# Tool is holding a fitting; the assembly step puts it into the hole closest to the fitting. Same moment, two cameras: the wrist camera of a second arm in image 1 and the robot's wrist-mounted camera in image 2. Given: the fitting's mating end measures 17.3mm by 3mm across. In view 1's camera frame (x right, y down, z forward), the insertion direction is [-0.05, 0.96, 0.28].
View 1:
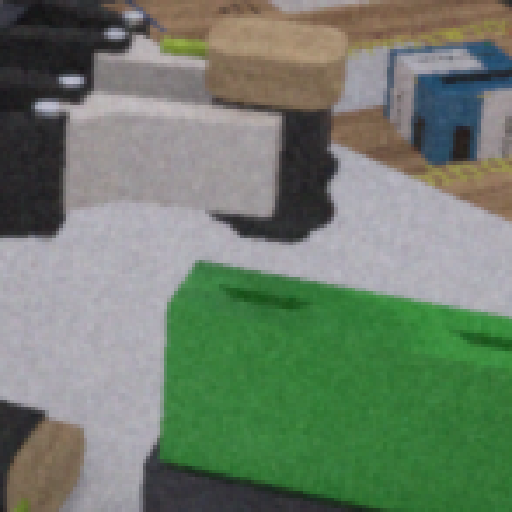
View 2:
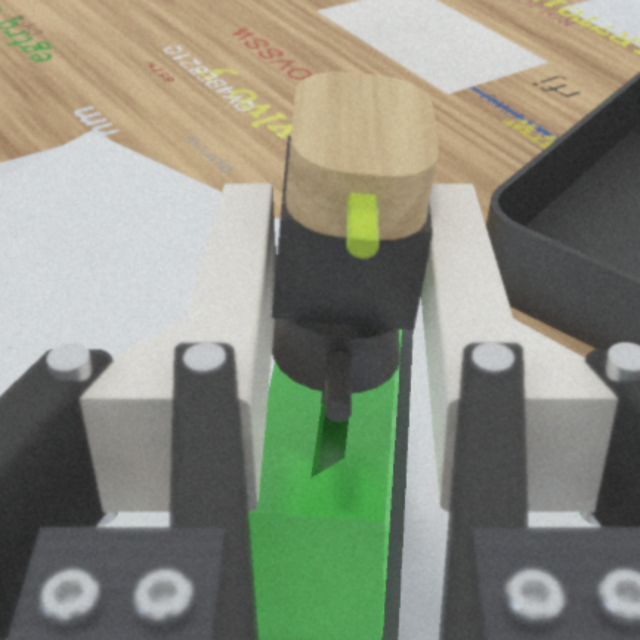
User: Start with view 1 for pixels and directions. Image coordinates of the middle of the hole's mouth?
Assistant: [264, 298]
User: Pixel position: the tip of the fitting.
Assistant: [267, 237]
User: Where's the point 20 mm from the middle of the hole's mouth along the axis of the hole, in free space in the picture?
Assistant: [270, 211]
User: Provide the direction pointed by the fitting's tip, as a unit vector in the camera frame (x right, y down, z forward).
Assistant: [-0.03, 0.92, 0.38]
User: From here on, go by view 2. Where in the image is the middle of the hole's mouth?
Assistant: [332, 429]
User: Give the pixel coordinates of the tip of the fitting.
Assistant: [331, 367]
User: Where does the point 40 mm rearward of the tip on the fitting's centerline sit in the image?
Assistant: [360, 152]
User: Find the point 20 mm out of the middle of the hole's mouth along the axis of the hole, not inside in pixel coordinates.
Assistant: [331, 338]
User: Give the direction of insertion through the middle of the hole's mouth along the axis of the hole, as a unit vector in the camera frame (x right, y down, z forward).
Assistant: [0.00, 0.81, 0.59]
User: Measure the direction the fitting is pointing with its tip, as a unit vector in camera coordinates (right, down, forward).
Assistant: [-0.11, 0.80, 0.59]
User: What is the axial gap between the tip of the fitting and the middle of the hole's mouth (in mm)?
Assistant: 14.1 mm
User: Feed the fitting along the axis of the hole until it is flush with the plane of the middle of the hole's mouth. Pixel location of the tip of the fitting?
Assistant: [332, 430]
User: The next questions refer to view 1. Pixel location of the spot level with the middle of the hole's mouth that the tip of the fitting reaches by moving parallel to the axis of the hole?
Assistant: [263, 298]
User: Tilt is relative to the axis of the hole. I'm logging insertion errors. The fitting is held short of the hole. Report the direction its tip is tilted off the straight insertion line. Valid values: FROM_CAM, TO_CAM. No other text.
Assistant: FROM_CAM
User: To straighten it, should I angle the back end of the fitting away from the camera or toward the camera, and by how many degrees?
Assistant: Away from the camera, 6 degrees
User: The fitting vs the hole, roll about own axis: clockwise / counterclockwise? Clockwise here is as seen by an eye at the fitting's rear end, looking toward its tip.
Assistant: Counterclockwise
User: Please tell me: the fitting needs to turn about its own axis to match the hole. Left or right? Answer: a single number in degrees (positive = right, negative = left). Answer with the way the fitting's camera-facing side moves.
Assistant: -5
